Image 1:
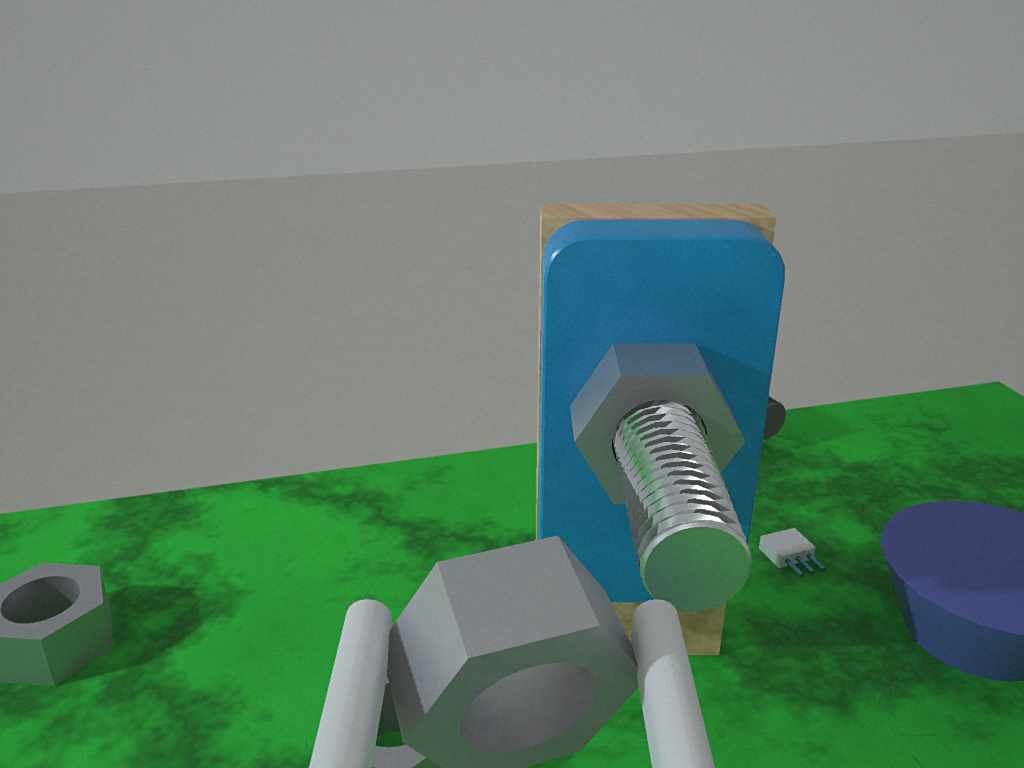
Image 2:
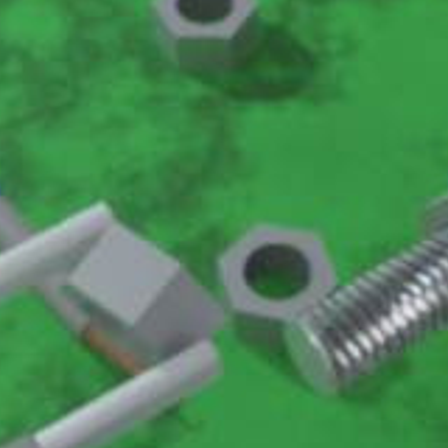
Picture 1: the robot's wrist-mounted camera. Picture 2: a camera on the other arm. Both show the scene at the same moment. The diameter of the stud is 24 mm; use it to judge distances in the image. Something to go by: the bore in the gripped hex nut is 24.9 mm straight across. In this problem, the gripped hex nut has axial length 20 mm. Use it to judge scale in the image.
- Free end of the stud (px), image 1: [696, 569]
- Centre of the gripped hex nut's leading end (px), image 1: [495, 615]
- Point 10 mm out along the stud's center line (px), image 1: [705, 601]
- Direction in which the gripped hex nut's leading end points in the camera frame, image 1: [-0.30, -0.60, 0.74]
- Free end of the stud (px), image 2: [307, 359]
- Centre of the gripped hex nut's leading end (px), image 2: [165, 273]
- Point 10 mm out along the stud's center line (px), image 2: [276, 377]
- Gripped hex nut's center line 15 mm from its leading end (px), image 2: [130, 316]
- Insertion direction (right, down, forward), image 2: [0.84, -0.47, 0.26]
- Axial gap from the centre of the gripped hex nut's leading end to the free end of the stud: 17.9 mm
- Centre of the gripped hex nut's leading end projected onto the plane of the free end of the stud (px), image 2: [220, 243]
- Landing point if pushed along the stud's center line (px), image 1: [496, 557]
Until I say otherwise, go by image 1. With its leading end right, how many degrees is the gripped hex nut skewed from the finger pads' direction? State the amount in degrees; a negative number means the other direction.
-18
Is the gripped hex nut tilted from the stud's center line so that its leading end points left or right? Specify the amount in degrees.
16° left
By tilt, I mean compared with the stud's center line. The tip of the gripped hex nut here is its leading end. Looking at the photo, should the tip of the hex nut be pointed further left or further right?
It should be pointed further right.
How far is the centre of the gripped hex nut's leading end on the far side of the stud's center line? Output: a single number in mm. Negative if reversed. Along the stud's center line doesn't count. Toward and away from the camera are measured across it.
-9.3
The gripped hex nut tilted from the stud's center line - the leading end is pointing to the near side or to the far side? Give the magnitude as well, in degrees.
15° to the near side
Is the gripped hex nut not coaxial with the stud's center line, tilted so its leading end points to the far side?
No
